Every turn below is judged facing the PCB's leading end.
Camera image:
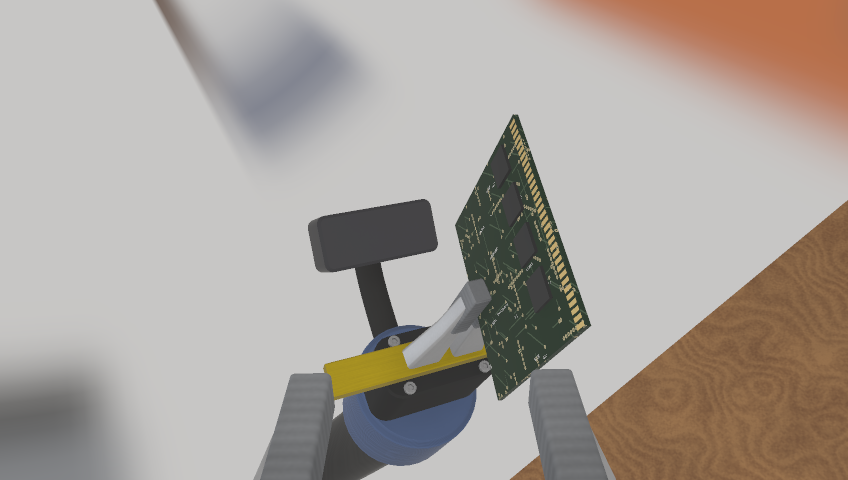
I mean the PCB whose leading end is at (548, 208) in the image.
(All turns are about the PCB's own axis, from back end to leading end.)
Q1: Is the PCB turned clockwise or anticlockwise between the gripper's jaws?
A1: clockwise
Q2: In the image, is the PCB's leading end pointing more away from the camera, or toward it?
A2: toward
